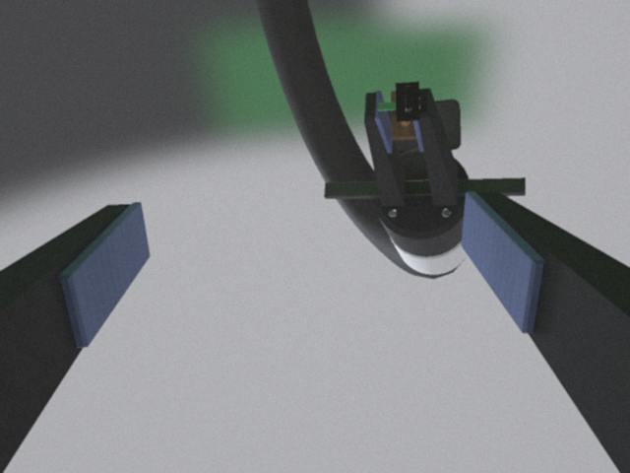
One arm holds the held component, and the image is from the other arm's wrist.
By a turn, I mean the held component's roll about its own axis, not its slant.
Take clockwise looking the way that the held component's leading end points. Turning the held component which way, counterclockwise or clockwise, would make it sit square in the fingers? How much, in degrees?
0.5 degrees counterclockwise
